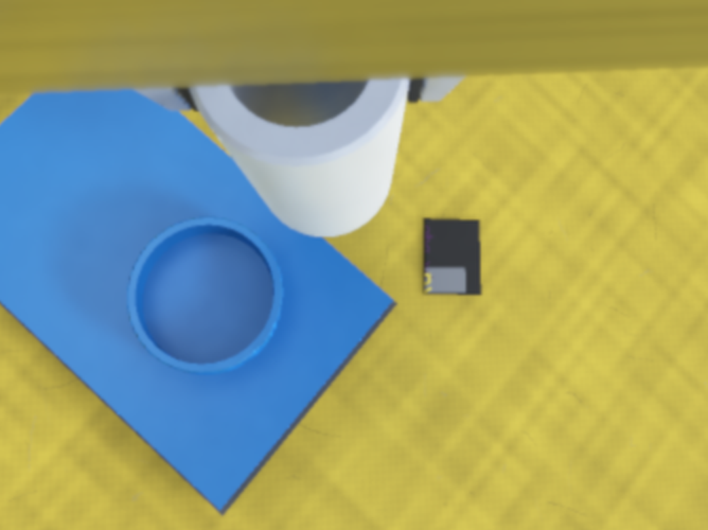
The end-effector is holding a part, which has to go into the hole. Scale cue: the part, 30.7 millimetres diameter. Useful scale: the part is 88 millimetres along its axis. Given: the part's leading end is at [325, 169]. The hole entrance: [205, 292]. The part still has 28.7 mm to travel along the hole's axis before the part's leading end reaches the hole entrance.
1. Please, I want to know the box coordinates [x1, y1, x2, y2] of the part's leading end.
[258, 105, 391, 236]
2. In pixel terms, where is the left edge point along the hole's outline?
[135, 291]
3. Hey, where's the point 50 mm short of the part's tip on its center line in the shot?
[313, 118]
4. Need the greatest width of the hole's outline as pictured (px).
142 px
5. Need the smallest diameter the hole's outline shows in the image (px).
135 px
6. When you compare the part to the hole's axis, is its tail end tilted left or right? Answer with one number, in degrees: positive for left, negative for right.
6
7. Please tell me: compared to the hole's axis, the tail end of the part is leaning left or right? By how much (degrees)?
left, 6 degrees
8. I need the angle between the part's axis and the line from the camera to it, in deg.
11 degrees
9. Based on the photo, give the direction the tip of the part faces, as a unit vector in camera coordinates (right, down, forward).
[-0.01, 0.26, 0.97]
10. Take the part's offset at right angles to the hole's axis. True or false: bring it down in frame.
True
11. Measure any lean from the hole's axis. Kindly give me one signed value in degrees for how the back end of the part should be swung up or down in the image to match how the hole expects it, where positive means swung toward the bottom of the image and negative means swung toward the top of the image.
-4°
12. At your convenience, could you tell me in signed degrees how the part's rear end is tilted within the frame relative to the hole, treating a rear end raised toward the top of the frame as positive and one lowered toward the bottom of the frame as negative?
-4°
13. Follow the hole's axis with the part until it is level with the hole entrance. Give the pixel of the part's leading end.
[318, 196]
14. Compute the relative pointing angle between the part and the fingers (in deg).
0 degrees
